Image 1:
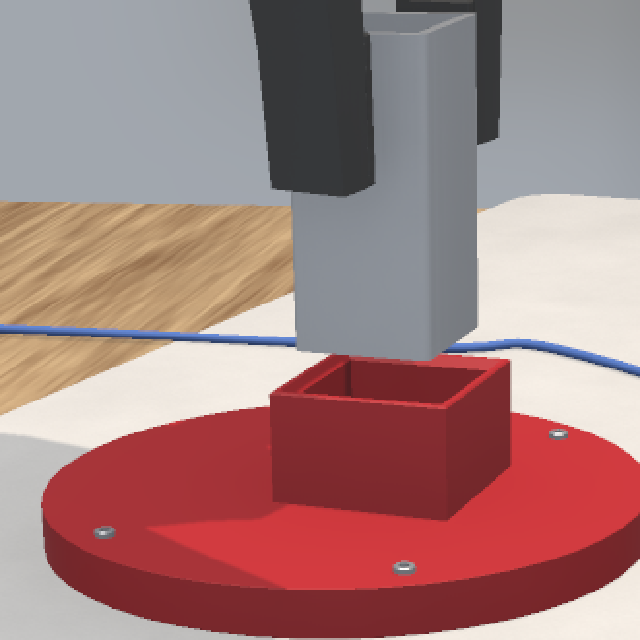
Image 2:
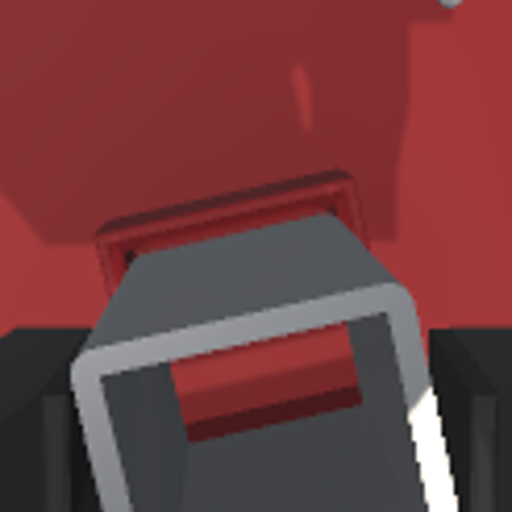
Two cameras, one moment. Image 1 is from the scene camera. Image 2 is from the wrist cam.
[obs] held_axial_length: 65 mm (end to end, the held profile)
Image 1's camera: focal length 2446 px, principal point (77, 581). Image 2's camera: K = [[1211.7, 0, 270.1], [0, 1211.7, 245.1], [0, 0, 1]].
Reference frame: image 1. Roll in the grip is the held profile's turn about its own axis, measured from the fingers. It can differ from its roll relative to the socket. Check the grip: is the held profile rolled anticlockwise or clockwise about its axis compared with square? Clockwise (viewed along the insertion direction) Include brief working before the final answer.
Across its leading end, its midline runs from (321, 332) to (455, 342)
Square in the fingers, that would run from (328, 329) to (448, 346)
So it's rolled about 13° anticlockwise
Answer: anticlockwise
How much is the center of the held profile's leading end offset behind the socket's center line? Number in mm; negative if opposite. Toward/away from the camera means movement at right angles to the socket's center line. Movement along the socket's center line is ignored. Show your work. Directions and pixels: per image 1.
Leading end at (387, 337), socket at (391, 375)
Gap along the axis ≈ 7.9 mm
Pushed straight in, it lands at (388, 374)
Its miss has a component of 1.0 px away from the viewer
Scale that way ≈ 1.27 px/mm
Offset = 1.0 / 1.27 = 0.8 mm
Answer: +0.8
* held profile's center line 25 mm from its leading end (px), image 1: (385, 219)
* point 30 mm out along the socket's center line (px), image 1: (389, 233)
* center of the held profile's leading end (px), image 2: (256, 338)
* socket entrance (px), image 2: (253, 334)
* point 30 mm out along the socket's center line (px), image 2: (260, 381)
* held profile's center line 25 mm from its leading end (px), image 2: (261, 379)
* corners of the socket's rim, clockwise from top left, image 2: (122, 253), (336, 205), (381, 413), (172, 461)
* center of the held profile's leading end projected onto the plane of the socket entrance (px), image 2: (255, 328)
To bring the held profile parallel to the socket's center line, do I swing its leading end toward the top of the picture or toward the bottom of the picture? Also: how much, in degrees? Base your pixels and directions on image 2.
0°
